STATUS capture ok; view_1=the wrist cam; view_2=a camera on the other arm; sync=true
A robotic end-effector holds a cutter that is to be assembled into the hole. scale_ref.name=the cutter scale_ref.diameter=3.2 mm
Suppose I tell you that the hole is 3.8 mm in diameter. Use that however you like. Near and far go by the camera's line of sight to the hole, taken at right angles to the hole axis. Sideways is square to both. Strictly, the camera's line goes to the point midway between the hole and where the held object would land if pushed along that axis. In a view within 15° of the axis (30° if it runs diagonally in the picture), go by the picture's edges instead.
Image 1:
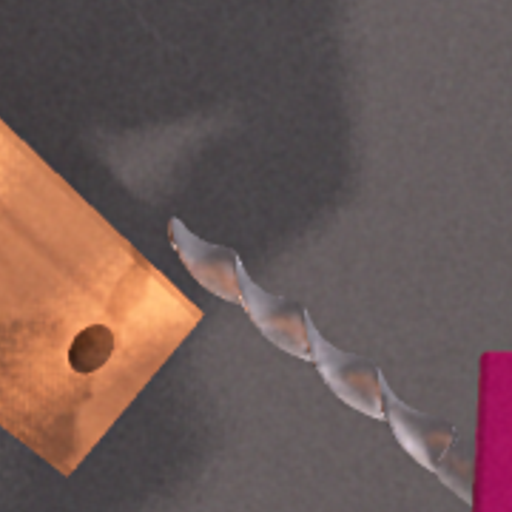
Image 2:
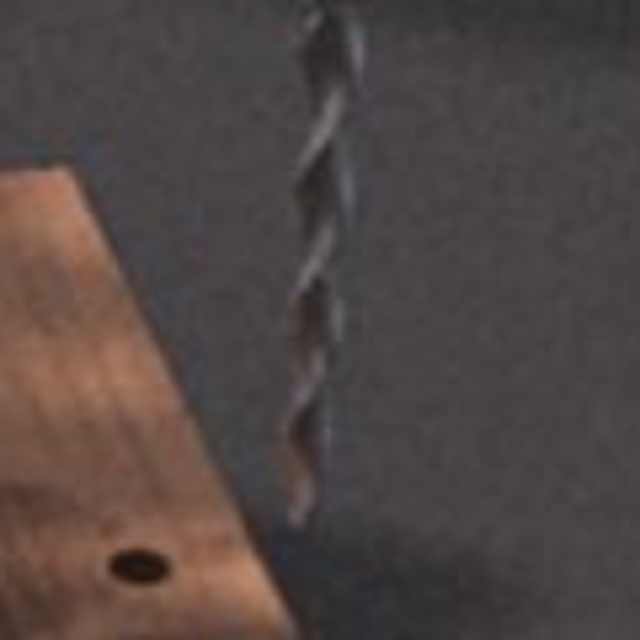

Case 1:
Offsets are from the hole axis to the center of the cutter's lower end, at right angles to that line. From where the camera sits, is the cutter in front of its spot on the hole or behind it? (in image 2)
behind
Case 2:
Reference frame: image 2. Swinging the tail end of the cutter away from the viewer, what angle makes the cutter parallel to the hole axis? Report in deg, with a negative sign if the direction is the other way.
-1
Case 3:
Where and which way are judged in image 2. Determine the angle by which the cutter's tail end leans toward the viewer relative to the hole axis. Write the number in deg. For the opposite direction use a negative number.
-1
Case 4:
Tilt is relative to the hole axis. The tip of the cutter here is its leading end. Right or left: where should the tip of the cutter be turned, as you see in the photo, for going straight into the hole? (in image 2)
left
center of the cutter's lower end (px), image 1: (178, 235)
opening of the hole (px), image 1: (91, 348)
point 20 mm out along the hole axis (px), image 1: (267, 486)
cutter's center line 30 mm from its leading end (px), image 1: (444, 450)
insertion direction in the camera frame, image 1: [-0.67, -0.49, 0.55]
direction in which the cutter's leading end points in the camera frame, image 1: [-0.63, -0.52, 0.58]
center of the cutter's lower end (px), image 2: (299, 510)
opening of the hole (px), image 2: (139, 567)
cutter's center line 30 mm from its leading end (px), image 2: (333, 19)
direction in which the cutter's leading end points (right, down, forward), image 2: [0.03, 0.77, 0.64]
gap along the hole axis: 1.4 mm
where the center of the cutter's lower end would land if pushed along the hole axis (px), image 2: (296, 531)
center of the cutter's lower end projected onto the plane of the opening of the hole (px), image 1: (166, 227)
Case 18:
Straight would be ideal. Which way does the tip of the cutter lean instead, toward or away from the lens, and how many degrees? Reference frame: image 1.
Away from the lens, 2°
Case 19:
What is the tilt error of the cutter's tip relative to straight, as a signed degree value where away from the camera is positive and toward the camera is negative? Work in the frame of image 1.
+2°
